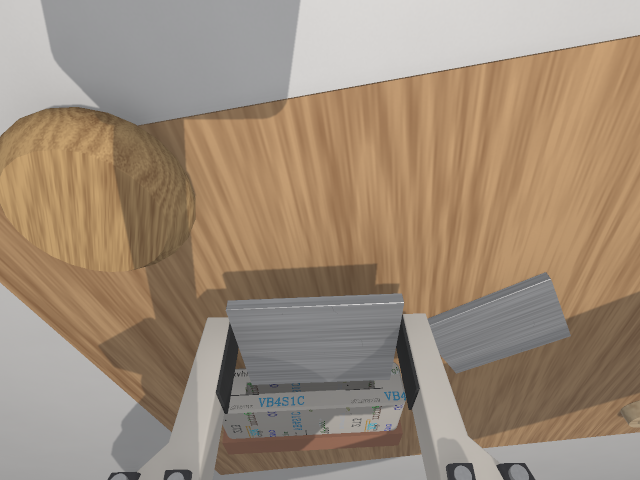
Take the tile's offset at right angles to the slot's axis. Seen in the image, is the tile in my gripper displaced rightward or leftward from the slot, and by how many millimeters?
Rightward, 5 mm
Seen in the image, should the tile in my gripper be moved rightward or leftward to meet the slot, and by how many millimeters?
Leftward, 5 mm
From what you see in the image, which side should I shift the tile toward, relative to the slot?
The left
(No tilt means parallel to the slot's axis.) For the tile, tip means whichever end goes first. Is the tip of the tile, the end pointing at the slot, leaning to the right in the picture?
Yes
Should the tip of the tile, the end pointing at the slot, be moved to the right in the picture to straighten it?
No
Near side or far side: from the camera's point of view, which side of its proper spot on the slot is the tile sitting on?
Near side
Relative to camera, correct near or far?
Far
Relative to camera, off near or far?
Near
